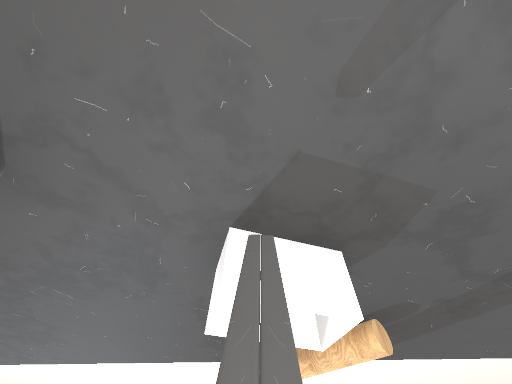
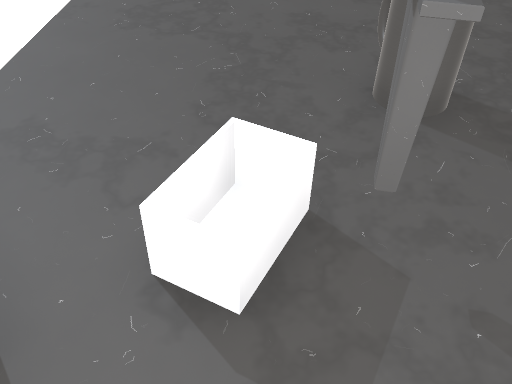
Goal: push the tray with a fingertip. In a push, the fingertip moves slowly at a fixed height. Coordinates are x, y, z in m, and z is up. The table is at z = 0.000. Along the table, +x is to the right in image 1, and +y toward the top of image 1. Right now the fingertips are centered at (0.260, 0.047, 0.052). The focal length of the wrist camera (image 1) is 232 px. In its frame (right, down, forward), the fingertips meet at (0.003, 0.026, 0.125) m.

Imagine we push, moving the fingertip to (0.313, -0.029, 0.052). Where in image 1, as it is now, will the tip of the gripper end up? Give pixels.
(332, 311)

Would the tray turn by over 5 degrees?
Yes

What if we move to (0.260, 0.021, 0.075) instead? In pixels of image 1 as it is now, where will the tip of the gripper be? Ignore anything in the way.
(259, 305)

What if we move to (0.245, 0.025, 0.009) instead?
(240, 215)

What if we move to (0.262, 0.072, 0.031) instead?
(265, 180)
